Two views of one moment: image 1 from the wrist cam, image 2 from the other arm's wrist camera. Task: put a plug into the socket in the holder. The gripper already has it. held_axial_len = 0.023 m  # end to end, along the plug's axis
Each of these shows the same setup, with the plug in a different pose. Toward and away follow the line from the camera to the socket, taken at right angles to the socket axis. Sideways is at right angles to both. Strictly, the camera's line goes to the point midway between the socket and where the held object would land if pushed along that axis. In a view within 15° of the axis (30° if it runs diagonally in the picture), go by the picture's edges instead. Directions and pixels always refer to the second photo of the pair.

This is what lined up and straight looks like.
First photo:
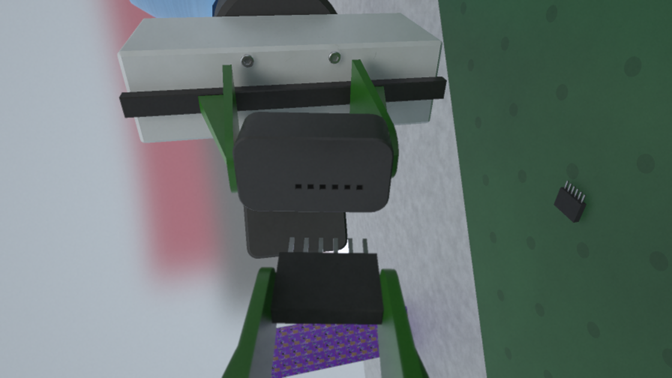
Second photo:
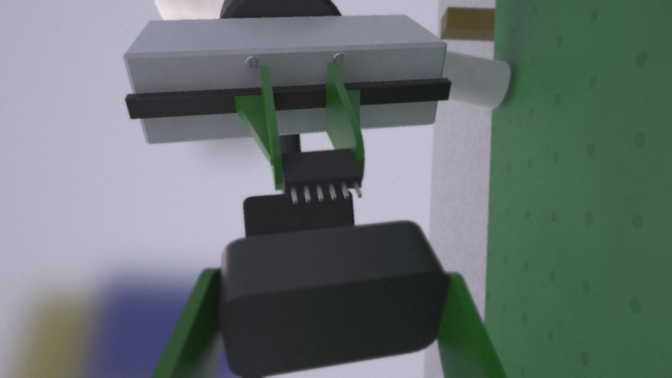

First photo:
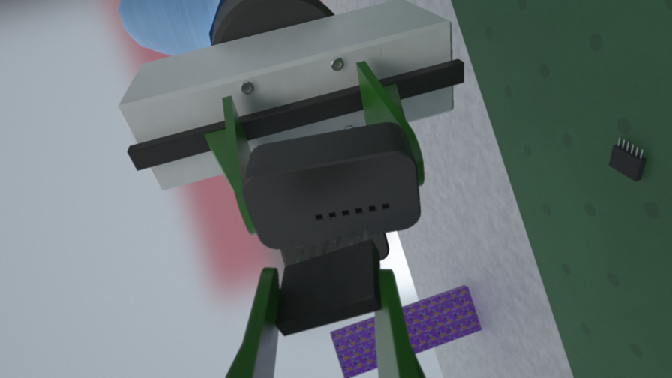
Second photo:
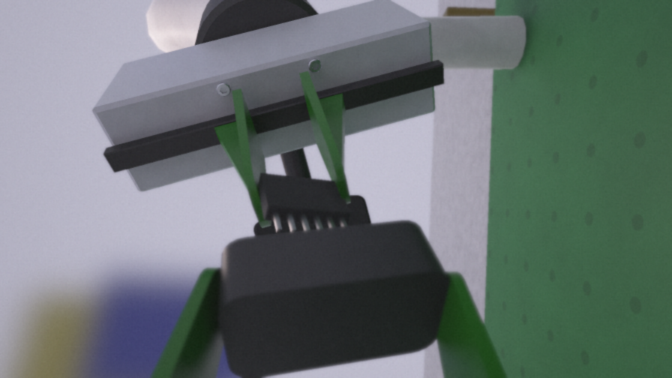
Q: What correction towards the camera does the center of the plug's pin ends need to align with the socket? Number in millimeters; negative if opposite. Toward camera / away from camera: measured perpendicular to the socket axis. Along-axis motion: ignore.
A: -1.1

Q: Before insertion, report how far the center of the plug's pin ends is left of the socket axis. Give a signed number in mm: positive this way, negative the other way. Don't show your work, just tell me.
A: 5.4
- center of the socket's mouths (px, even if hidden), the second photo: (345, 256)
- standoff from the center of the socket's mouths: 9.2 mm

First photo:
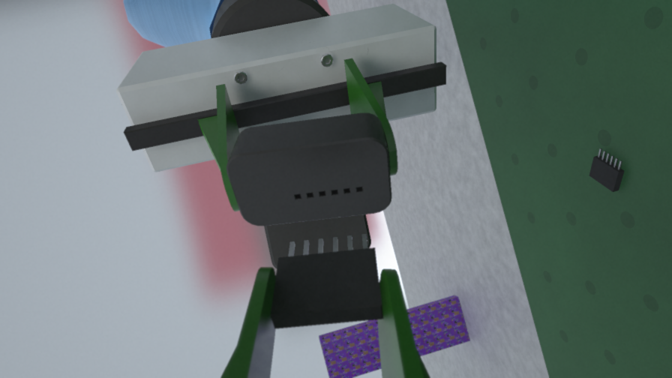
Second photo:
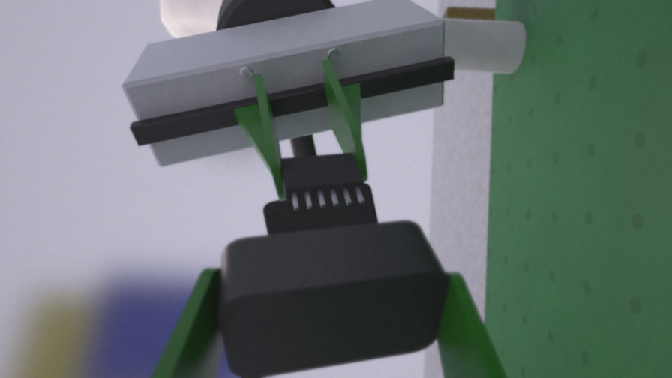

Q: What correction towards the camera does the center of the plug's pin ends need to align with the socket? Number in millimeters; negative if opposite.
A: 0.1
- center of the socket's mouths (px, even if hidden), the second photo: (345, 256)
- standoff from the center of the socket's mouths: 19.5 mm

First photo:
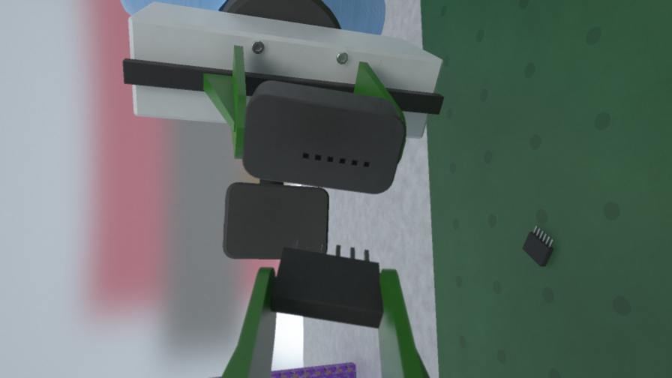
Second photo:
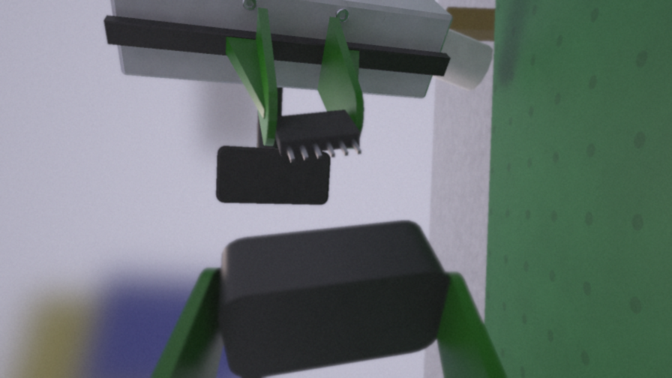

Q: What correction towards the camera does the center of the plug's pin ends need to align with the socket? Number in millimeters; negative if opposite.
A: -11.5

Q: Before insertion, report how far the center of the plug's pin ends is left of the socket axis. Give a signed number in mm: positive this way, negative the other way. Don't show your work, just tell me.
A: -3.0
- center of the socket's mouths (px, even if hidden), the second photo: (345, 256)
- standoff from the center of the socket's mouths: 24.6 mm

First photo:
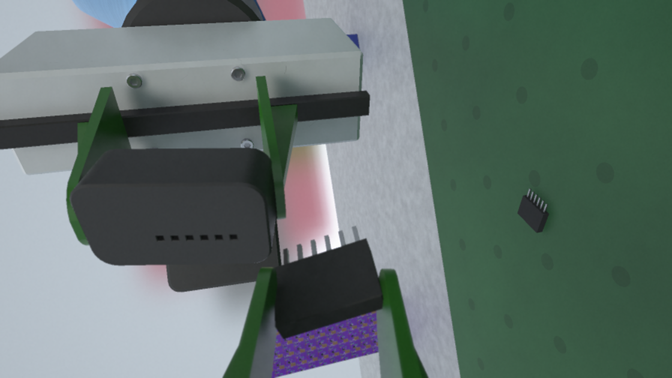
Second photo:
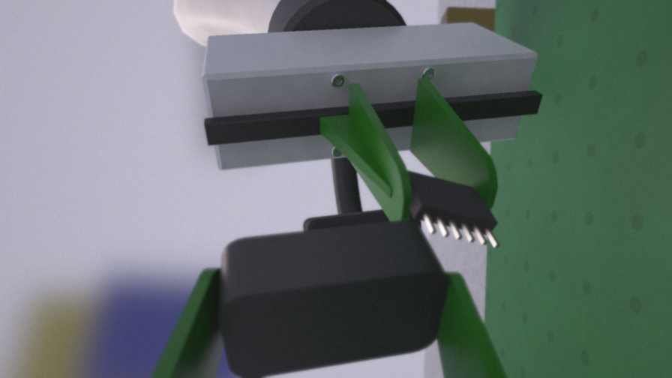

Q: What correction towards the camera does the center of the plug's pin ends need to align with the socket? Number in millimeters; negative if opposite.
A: 12.6

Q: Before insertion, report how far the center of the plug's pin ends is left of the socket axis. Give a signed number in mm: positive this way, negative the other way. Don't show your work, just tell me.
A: -26.8
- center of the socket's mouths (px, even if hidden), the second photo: (345, 256)
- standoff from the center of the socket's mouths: 1.0 mm

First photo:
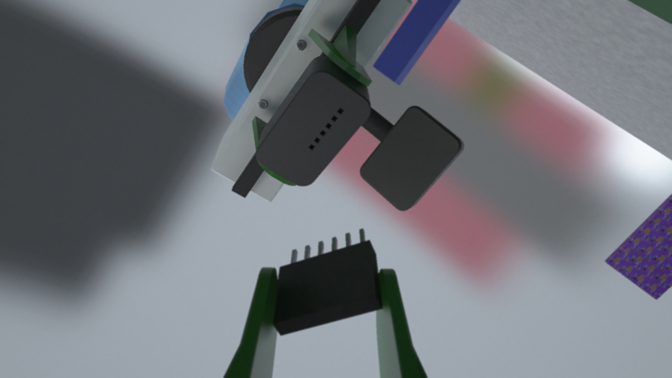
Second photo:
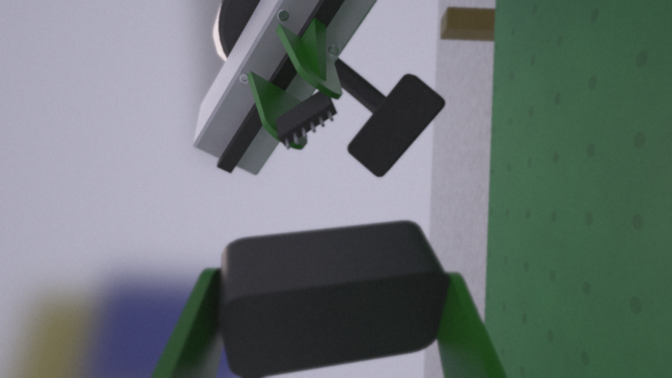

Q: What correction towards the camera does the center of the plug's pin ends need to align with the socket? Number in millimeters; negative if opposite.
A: -1.7
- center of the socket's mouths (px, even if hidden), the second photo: (345, 256)
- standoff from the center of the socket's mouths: 57.4 mm
